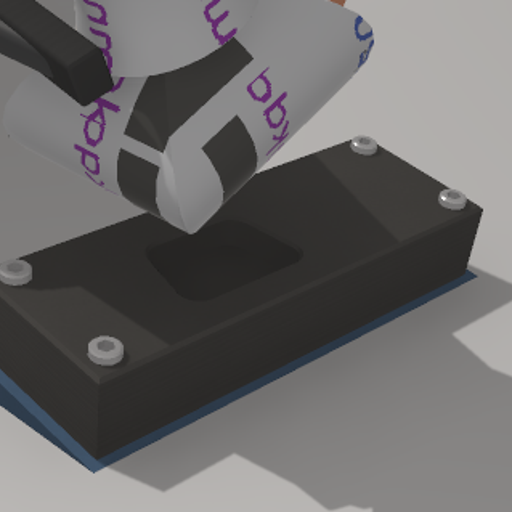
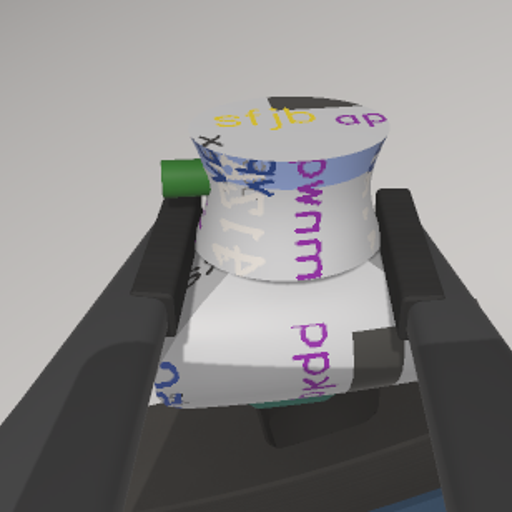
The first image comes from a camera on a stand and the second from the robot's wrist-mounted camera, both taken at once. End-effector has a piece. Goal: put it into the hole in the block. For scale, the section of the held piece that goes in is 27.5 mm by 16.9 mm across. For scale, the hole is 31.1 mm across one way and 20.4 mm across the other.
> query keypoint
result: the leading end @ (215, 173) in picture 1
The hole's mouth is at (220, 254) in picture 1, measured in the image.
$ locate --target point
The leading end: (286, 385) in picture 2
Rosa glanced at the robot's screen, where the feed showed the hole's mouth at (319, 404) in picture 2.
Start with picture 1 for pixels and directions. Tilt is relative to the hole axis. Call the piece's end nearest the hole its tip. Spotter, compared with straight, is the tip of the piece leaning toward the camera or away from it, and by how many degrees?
Away from the camera, 15°
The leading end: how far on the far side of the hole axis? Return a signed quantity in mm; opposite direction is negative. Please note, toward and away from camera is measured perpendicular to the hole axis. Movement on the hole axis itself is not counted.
7
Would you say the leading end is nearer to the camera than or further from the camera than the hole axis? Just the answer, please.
Further
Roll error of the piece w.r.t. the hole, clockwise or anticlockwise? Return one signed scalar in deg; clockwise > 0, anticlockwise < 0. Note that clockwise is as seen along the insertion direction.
-7
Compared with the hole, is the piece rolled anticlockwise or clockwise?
Anticlockwise
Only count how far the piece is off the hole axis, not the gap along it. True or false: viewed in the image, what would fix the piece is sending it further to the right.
True
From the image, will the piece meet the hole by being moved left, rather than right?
No
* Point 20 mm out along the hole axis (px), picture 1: (230, 169)
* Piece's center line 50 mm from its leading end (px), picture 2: (289, 187)
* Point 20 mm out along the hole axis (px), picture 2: (287, 347)
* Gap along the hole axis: 15 mm
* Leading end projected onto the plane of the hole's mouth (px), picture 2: (310, 427)
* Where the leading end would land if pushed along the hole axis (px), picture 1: (209, 234)
